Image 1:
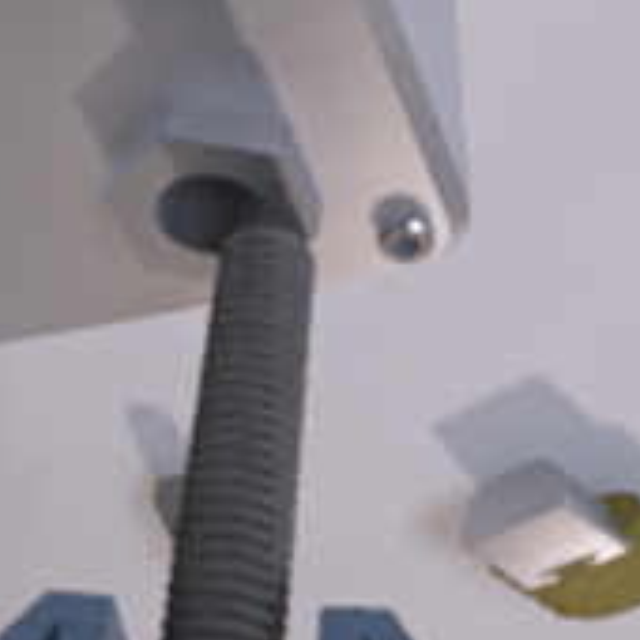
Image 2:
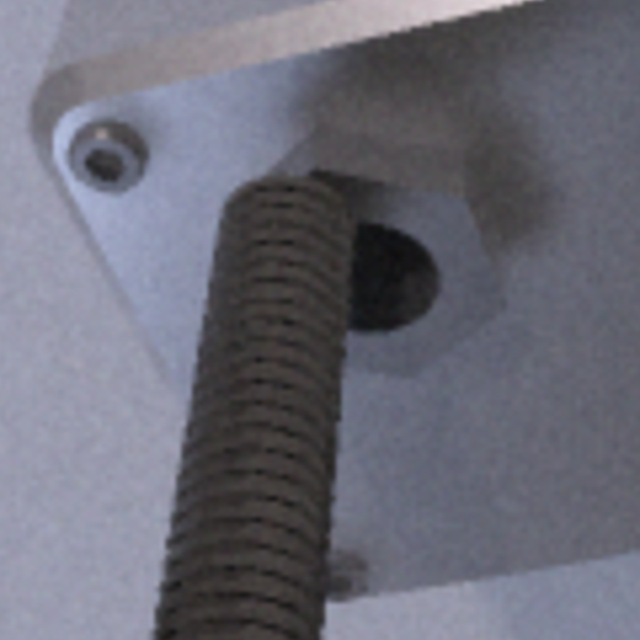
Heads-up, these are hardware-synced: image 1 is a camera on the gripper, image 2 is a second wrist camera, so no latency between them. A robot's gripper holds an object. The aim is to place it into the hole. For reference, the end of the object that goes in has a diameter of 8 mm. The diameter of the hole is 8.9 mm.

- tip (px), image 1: (267, 259)
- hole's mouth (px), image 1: (210, 215)
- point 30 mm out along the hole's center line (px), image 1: (168, 547)
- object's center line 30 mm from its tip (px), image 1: (230, 577)
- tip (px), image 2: (288, 221)
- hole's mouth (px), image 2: (364, 279)
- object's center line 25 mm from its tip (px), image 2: (244, 576)
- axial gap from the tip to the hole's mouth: 0.3 mm
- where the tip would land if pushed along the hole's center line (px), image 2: (288, 218)
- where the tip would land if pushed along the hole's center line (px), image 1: (267, 256)
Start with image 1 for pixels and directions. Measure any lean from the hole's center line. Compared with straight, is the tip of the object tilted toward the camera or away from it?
The tip is tilted 2.5° away from the camera.
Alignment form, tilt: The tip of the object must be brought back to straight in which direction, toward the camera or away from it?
The tip must be brought back 2.5° toward the camera.
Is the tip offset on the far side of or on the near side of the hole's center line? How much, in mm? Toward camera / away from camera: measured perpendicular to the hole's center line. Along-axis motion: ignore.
far side, 3.8 mm
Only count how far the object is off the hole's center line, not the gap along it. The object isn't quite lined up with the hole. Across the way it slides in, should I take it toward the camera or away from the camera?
toward
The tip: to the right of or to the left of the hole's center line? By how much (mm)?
right, 4.8 mm
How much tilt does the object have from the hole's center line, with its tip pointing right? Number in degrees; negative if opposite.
1.5
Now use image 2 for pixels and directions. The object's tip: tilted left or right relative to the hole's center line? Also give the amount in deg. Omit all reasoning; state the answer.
left, 1.5°
